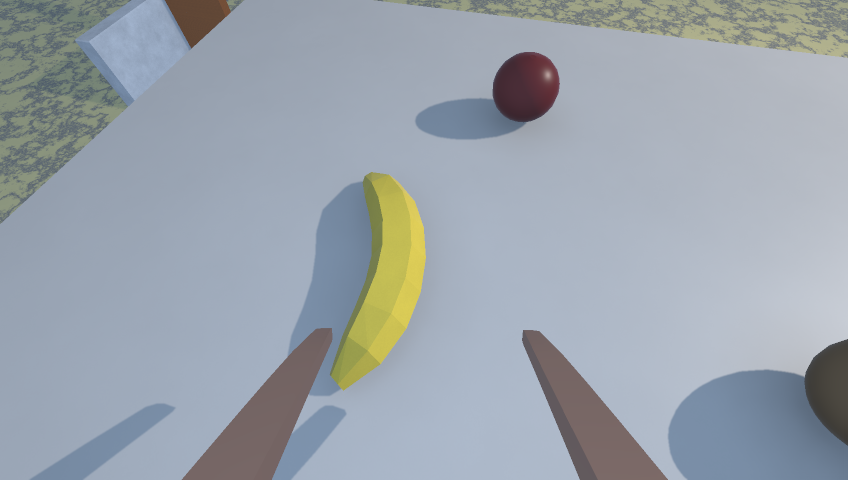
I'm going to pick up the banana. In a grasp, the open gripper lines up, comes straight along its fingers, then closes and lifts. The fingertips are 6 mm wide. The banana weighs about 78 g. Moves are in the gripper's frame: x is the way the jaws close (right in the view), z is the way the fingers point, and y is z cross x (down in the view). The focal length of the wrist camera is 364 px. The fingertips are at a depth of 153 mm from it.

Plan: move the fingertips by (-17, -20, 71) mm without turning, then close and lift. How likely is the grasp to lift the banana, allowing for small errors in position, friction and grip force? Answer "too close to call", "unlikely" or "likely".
too close to call

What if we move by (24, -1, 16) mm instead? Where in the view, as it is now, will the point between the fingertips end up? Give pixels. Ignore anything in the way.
(479, 313)

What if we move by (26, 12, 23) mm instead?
(479, 330)

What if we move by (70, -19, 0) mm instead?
(600, 293)

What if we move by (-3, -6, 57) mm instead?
(422, 269)
